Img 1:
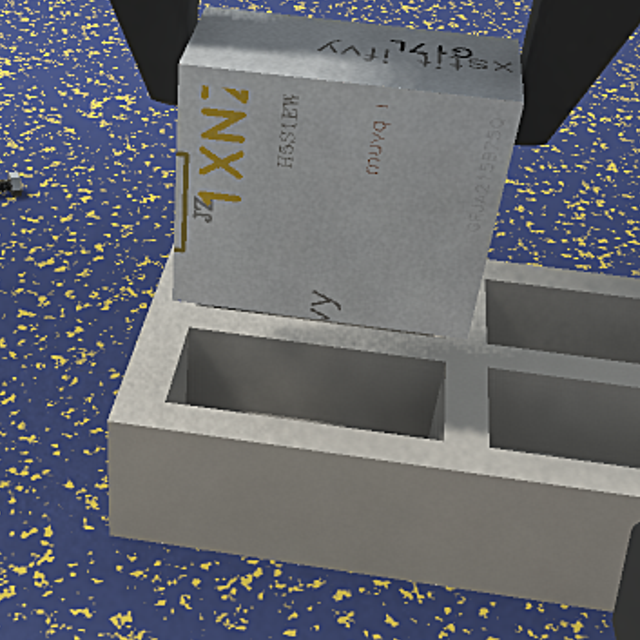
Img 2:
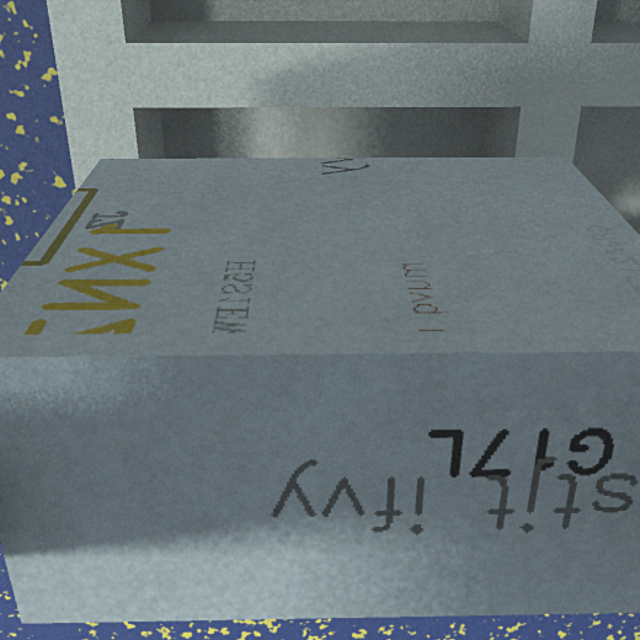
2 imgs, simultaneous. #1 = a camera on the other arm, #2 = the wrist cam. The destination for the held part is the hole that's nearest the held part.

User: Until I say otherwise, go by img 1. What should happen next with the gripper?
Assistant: It's lined up and straight, so push it straight in.
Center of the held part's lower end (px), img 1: (324, 282)
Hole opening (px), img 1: (309, 381)
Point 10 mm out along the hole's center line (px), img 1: (315, 339)
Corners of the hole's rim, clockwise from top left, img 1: (188, 327), (445, 361), (444, 441), (165, 402)
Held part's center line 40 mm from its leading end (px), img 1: (352, 70)
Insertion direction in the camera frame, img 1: [-0.05, 0.74, 0.67]
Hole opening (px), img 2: (327, 196)
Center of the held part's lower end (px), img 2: (334, 259)
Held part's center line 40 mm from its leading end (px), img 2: (349, 471)
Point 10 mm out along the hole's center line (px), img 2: (329, 221)
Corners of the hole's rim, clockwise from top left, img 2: (132, 107), (520, 106), (501, 275), (152, 278)
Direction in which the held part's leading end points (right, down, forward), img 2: [-0.03, -0.49, 0.87]
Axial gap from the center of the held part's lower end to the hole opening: 22.9 mm
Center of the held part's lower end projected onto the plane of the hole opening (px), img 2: (330, 195)
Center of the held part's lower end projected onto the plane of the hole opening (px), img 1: (311, 380)
